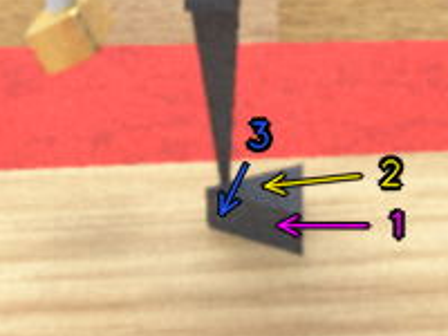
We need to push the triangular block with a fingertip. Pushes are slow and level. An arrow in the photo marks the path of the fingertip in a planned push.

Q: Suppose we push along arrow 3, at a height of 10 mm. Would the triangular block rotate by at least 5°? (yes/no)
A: yes
